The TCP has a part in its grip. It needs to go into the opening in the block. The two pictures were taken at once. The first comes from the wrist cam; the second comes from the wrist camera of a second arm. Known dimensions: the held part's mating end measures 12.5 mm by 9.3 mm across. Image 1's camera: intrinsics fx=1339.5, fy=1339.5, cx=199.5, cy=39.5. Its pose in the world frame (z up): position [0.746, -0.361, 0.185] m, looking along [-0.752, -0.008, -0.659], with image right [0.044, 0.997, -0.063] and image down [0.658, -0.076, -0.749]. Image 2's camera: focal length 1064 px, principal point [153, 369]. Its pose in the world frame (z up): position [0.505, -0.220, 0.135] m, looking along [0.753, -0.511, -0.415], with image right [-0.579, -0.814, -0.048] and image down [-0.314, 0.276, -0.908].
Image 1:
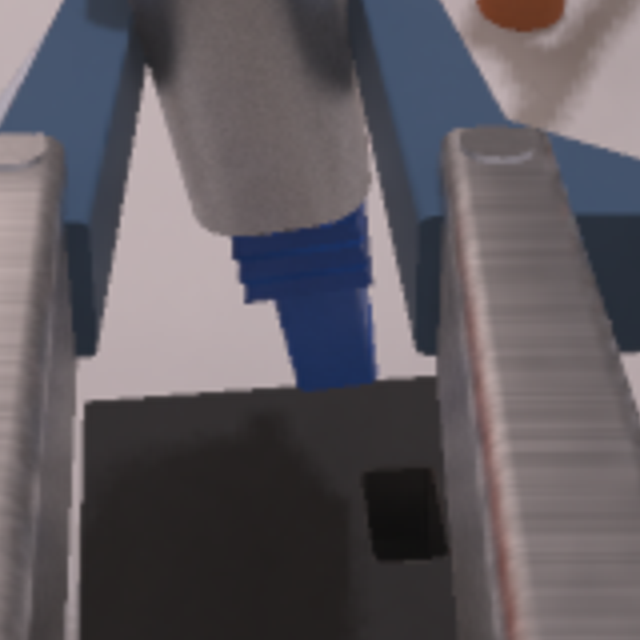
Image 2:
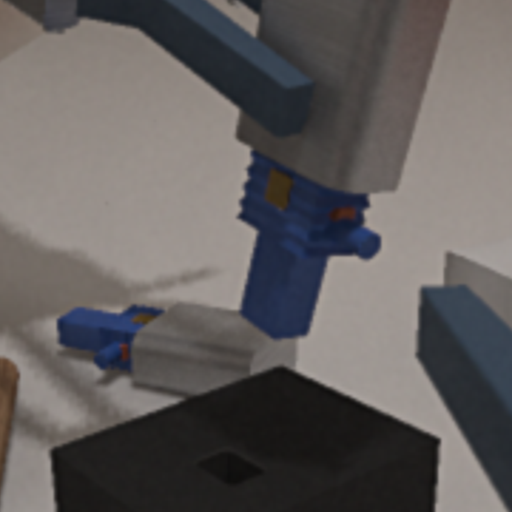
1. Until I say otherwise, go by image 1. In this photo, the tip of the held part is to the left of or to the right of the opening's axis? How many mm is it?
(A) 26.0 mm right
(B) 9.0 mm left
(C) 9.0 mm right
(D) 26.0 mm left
B

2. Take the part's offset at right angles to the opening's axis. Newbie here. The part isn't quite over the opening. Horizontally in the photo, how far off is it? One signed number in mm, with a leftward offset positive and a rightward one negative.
+9.0 mm

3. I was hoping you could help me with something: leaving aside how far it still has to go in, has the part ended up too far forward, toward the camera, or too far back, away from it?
back

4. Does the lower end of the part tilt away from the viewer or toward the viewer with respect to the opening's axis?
Toward

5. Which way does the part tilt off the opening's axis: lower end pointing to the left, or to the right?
Right

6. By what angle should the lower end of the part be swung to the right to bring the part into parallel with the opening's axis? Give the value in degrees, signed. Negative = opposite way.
-11

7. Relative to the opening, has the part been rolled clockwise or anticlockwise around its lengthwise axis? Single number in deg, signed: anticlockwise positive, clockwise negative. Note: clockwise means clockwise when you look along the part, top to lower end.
-4

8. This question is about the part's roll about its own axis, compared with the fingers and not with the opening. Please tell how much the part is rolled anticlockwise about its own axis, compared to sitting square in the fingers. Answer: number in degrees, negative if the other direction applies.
-1
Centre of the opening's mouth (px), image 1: [404, 511]
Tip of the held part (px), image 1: [335, 348]
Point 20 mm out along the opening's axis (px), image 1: [410, 425]
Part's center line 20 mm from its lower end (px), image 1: [304, 219]
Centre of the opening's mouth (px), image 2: [230, 465]
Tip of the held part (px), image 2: [273, 324]
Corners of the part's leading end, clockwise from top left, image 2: [238, 314], [272, 310], [308, 336], [273, 340]
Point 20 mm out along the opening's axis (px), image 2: [228, 379]
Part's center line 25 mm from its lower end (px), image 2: [302, 205]
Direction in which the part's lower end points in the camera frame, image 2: [-0.17, 0.88, 0.44]
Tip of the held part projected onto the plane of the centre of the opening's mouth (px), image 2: [273, 459]
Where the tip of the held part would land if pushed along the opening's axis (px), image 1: [335, 488]

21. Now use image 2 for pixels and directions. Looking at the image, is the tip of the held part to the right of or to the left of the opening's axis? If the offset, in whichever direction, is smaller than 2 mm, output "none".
Right

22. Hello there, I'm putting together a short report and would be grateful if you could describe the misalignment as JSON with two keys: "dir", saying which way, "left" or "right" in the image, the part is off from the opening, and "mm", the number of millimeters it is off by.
{"dir": "right", "mm": 9.1}

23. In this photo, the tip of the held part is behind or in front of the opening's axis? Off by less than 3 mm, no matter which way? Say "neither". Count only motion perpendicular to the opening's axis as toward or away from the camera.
neither

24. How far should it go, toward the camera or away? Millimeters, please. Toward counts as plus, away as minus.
+2.3 mm

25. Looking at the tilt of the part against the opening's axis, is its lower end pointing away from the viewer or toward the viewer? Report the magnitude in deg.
1 degree away
